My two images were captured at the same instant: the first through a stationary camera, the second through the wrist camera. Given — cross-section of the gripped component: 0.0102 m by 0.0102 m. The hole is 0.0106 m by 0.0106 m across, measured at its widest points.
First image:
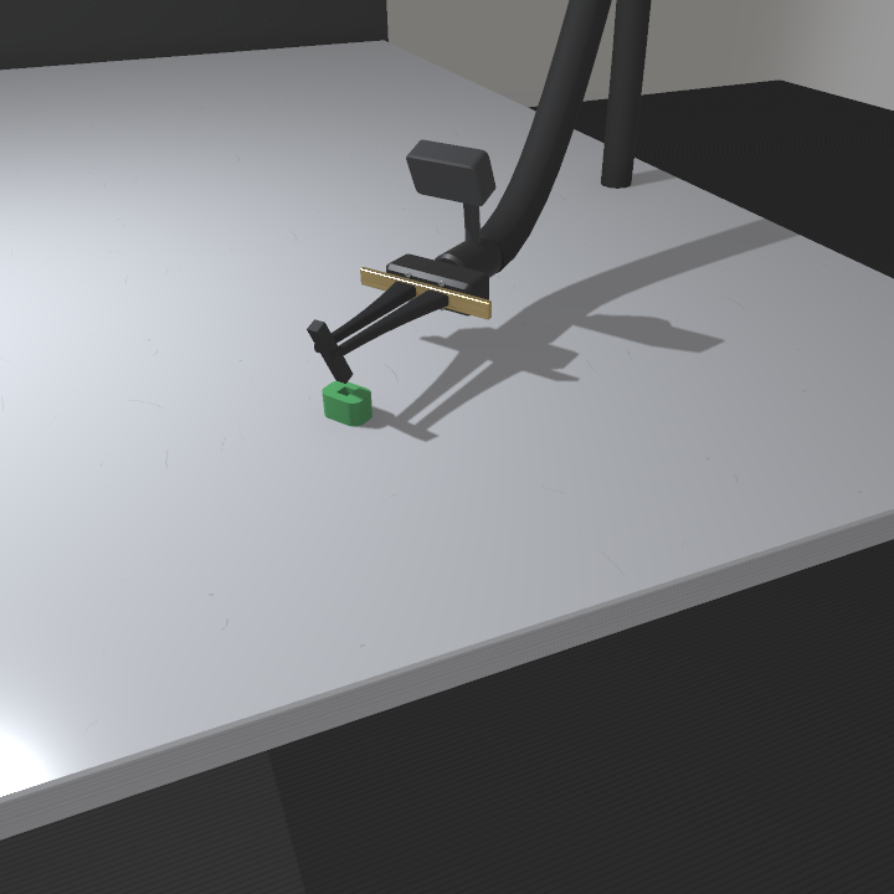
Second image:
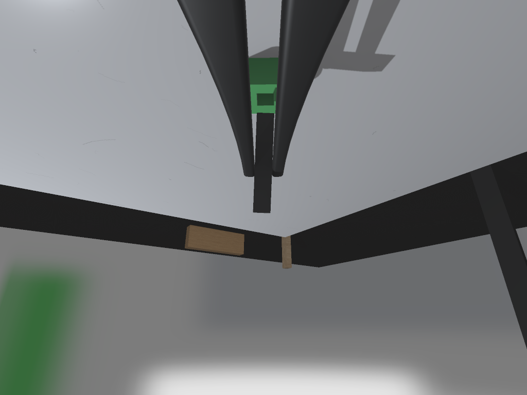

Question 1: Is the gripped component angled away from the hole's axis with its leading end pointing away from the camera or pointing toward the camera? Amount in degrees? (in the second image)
toward, 23°
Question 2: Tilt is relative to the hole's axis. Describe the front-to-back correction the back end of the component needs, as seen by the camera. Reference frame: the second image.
Leaning toward the camera
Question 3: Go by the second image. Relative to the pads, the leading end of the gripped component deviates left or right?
right
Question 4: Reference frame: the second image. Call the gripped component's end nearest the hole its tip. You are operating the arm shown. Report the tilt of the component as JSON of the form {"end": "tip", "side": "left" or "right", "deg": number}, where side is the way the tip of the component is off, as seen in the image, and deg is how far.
{"end": "tip", "side": "right", "deg": 2}
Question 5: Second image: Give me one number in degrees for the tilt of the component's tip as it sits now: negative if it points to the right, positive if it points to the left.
-2°
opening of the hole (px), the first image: [345, 391]
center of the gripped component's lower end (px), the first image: [344, 377]
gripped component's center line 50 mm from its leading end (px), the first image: [320, 333]
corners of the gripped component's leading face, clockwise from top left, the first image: [343, 371], [353, 374], [346, 384], [336, 380]
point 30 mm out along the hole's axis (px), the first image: [342, 357]
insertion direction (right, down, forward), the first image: [0.01, 0.82, 0.57]
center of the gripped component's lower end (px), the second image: [265, 115]
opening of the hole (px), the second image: [265, 99]
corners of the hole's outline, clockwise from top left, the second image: [256, 93], [274, 93], [273, 105], [257, 105]
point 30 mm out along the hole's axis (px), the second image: [265, 140]
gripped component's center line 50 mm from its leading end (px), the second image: [262, 198]
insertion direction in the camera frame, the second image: [0.00, -0.92, 0.39]
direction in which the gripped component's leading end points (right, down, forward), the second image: [0.04, -1.00, -0.01]
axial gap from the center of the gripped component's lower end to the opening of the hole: 12.0 mm
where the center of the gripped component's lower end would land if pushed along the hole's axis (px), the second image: [265, 99]
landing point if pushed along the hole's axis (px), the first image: [346, 391]
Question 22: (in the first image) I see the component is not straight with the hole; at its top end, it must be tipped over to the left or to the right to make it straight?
It must be tipped to the right.
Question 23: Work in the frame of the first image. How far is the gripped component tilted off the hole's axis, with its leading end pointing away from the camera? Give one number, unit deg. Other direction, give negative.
16
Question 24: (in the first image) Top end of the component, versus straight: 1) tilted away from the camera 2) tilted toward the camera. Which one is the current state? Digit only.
2
